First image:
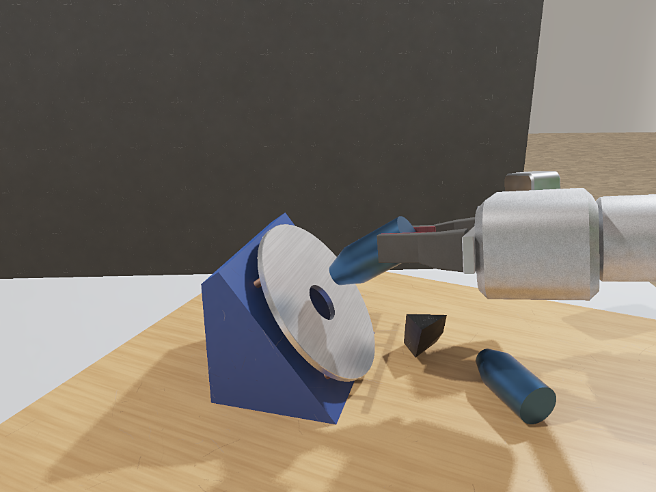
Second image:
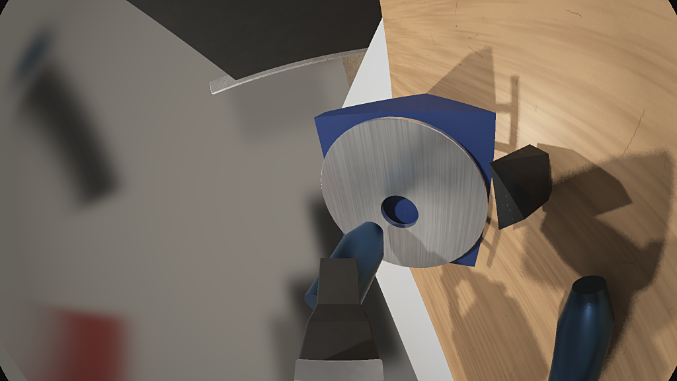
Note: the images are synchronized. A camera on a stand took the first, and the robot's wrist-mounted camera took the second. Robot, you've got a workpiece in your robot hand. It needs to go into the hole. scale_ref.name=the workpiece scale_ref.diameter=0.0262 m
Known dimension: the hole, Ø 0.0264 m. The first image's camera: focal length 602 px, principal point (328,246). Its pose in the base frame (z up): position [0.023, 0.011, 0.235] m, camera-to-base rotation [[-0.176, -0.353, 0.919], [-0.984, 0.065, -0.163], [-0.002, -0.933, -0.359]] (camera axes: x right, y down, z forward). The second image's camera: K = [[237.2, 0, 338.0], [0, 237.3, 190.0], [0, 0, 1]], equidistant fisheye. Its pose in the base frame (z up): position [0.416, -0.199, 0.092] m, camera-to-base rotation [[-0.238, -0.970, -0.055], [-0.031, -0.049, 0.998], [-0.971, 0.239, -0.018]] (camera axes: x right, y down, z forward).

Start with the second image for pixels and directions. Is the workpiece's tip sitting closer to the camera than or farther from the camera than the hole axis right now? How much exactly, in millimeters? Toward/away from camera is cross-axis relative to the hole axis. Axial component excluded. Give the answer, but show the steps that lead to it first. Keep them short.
The second image: tip at (372,230), hole at (399,212)
The first image: tip at (336,275), hole at (322,302)
Let g be the gap along the axis, d the offset away from the second image's camera, and s the offset to the right in the second image
s ≈ -9.5 mm
In the second image it looks 17.4 mm out along the axis: 0.65 g + 0.76 d + 0.03 s = 17.4
In the first image it looks 16.9 mm out along the axis: 0.88 g - 0.45 d - 0.12 s = 16.9
Solving: g = 20.7 mm, d = 5.5 mm
=> 5.5 mm farther

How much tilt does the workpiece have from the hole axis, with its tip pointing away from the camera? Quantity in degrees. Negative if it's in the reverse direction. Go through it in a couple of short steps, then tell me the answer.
Tip at (372,230)
20 mm back along its center line: (359,254)
If it were straight, that would be at (358,252)
The difference has a component of 0.6 px farther from the camera
At about 1.04 px/mm, that's 0.6 / 1.04 = 0.6 mm
Its back end leans asin(0.6 / 20) = 2° that way, so its tip points closer to the camera
=> -2

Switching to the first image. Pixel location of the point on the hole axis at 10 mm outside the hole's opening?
(333,295)

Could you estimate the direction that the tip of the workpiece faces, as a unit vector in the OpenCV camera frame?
[-0.77, 0.45, 0.46]

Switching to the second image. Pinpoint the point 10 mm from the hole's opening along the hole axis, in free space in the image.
(394,221)

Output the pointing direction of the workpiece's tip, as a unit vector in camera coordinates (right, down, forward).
[0.45, -0.56, 0.70]

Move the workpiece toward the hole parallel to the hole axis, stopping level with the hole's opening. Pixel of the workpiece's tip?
(383,211)

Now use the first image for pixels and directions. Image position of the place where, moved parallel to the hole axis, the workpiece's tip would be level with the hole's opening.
(312,289)

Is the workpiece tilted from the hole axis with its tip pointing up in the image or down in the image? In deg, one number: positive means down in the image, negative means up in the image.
-3

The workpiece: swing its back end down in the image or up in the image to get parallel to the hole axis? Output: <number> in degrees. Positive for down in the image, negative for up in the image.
-3
